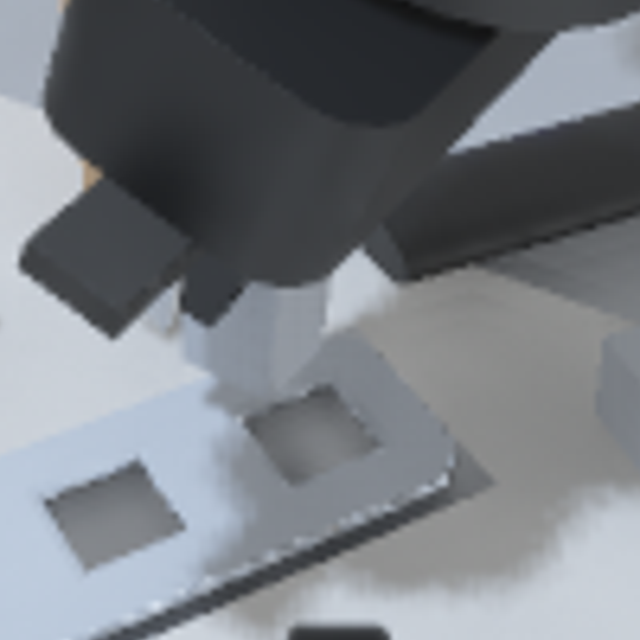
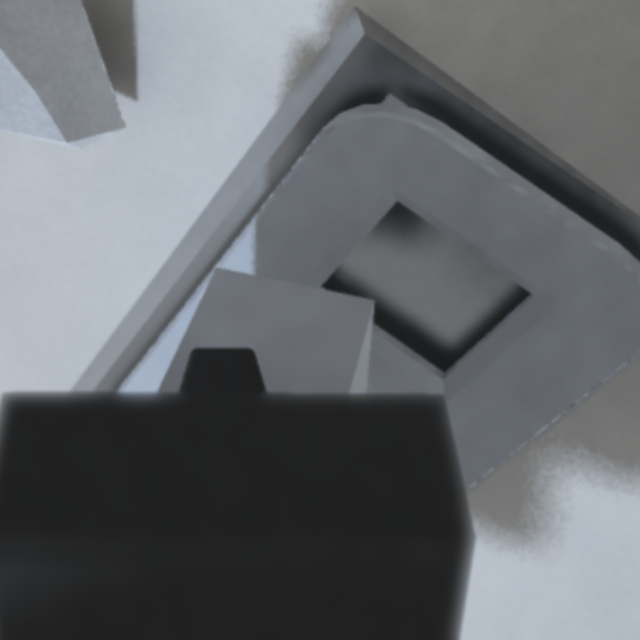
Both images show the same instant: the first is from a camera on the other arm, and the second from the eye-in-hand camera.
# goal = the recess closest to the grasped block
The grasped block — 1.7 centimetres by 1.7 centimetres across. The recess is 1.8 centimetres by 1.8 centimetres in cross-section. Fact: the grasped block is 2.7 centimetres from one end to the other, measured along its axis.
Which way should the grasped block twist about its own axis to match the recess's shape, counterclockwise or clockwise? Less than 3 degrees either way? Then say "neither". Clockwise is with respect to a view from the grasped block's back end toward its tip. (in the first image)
clockwise
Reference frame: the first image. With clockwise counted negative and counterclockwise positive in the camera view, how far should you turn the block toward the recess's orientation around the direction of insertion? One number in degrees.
-28°
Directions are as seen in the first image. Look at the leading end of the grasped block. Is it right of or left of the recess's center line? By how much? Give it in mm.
left, 10 mm
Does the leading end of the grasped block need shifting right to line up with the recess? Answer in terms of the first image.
yes
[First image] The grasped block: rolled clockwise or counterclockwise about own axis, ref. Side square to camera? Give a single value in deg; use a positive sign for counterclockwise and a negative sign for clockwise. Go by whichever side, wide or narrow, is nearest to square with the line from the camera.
-30
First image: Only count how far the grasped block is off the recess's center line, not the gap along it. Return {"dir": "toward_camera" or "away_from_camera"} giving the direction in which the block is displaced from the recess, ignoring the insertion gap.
{"dir": "away_from_camera"}
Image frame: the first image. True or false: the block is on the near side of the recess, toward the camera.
False
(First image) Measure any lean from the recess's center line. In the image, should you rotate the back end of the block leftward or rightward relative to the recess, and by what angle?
Leftward, 4°
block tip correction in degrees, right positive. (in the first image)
4
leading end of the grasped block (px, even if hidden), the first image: (252, 355)
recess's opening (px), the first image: (310, 428)
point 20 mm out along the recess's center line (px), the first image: (312, 341)
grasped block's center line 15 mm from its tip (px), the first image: (258, 286)
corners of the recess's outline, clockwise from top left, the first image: (238, 414), (329, 378), (384, 442), (290, 482)
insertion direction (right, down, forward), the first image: [-0.02, 0.72, 0.70]
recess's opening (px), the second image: (419, 299)
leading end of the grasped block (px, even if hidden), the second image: (291, 342)
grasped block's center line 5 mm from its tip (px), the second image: (280, 374)
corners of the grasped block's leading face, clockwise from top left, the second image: (222, 268), (370, 300), (360, 414), (220, 381)
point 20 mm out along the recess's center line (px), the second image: (376, 433)
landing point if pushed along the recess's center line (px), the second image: (321, 275)
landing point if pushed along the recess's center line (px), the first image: (253, 403)
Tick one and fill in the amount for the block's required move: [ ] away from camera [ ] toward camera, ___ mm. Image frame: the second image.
Toward camera, 3 mm
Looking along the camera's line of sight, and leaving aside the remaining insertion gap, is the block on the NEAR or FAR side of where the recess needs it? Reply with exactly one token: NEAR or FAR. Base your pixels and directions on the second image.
FAR
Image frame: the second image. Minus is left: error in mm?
-11 mm
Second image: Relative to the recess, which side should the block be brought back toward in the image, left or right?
Right
